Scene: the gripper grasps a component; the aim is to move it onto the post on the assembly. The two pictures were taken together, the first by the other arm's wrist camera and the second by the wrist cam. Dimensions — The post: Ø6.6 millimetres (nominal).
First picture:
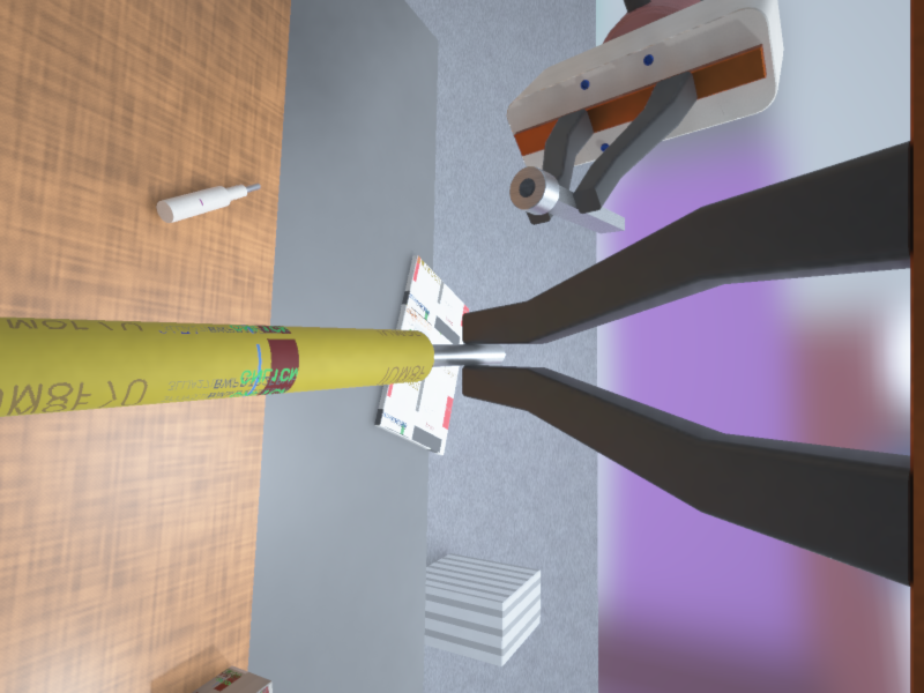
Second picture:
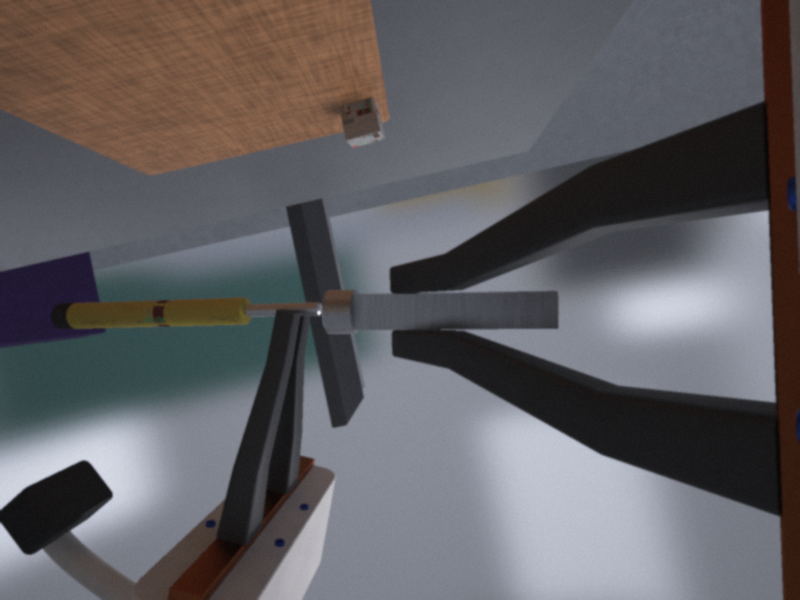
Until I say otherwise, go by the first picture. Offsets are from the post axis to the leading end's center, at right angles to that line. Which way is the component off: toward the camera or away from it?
Away from the camera, 19 mm.
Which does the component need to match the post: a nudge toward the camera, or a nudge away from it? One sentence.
It needs a nudge toward the camera.
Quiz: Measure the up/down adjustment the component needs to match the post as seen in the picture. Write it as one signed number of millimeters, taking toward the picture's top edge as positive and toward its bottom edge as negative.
-58 mm
